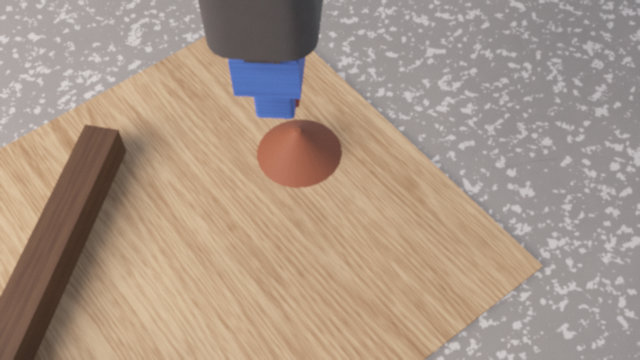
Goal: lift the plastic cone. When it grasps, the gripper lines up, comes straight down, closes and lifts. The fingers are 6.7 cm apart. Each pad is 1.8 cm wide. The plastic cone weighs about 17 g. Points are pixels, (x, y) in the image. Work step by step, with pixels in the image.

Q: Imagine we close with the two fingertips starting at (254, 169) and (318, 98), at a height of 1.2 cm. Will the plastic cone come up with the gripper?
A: Way in: clear.
The fingers overlap it by 1.1 cm from their tips.
They meet a corner or a slope.
That's too steep for friction to hold.
Answer: No
